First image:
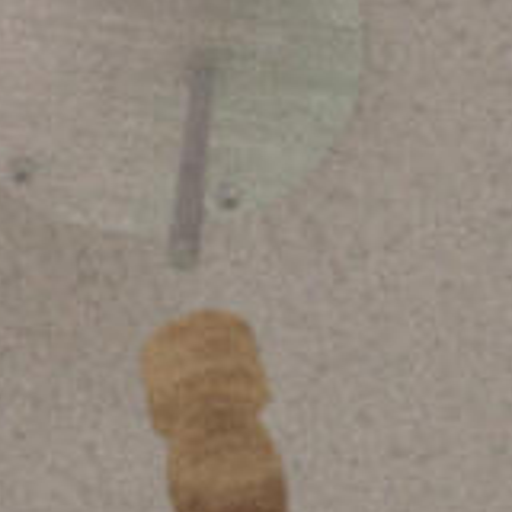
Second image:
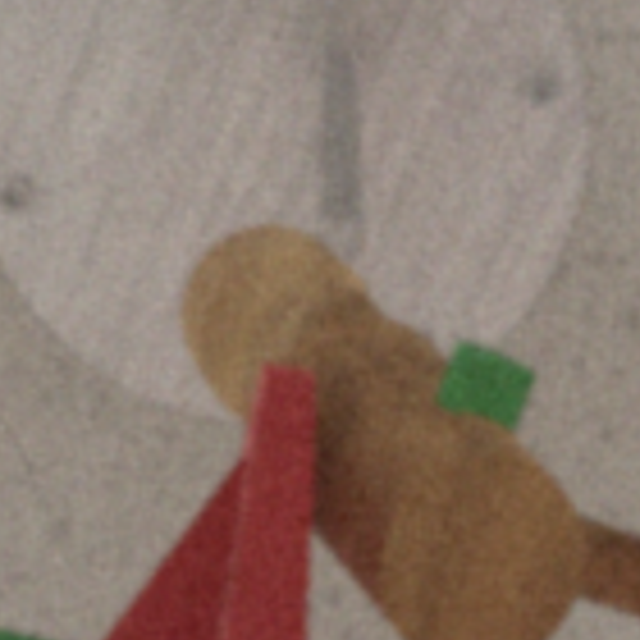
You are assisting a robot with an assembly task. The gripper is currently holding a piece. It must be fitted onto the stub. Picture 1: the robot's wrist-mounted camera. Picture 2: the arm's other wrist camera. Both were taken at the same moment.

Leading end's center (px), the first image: (197, 347)
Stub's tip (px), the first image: (182, 259)
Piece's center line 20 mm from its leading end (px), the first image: (229, 490)
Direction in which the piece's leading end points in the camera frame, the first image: [-0.24, -0.57, 0.78]
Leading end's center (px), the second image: (265, 310)
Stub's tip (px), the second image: (341, 240)
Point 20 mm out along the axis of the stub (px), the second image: (341, 323)
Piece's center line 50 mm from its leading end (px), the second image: (474, 552)
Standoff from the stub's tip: 30.0 mm
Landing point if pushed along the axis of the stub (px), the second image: (278, 187)
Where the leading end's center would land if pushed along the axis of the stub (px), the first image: (207, 217)
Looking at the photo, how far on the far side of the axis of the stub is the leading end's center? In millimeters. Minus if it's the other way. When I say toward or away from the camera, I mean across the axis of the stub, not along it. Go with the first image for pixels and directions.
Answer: -8.5
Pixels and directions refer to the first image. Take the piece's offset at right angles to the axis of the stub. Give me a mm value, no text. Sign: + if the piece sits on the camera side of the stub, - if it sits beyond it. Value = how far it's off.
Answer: 8.5
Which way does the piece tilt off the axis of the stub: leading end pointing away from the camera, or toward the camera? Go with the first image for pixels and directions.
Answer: Toward
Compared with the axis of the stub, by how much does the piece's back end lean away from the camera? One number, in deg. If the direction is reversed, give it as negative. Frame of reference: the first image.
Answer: +12
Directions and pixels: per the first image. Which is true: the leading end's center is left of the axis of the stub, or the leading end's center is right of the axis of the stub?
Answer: Right
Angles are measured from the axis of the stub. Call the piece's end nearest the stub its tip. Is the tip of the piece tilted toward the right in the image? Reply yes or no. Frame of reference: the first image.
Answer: no
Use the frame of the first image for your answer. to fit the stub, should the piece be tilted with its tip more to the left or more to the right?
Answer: right
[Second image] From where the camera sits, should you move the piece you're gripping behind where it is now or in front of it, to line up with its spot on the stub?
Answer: Behind
